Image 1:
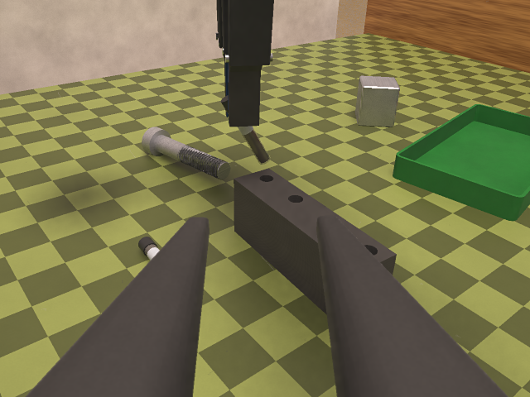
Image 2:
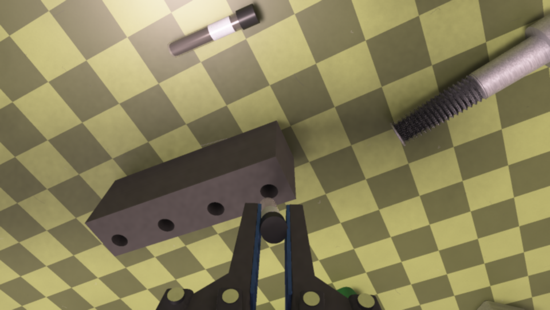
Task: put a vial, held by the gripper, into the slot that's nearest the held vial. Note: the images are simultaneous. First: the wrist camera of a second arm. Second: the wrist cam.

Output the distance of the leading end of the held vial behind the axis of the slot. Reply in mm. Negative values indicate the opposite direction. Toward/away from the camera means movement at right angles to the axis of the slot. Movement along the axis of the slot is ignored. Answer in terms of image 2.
-1.2

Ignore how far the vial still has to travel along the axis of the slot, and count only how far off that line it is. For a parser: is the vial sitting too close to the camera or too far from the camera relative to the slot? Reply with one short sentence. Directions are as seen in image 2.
It is too close to the camera.

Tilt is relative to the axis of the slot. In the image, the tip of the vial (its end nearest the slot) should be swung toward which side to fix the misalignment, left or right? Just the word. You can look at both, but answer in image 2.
right

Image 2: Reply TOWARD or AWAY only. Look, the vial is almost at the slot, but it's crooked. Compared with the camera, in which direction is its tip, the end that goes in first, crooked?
AWAY
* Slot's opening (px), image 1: (266, 178)
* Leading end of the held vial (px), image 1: (265, 161)
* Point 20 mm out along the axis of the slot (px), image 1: (267, 151)
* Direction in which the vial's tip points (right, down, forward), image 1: [0.46, 0.75, 0.47]
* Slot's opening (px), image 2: (269, 191)
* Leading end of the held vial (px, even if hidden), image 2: (267, 205)
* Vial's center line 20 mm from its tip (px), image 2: (269, 213)
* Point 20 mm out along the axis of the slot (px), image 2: (267, 216)
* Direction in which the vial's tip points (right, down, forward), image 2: [-0.07, -0.03, 1.00]
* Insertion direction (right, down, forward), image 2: [0.02, -0.51, 0.86]
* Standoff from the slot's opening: 13.0 mm
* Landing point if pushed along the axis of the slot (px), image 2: (268, 189)
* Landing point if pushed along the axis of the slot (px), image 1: (264, 178)

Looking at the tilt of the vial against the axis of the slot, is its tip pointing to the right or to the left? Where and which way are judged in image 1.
Right
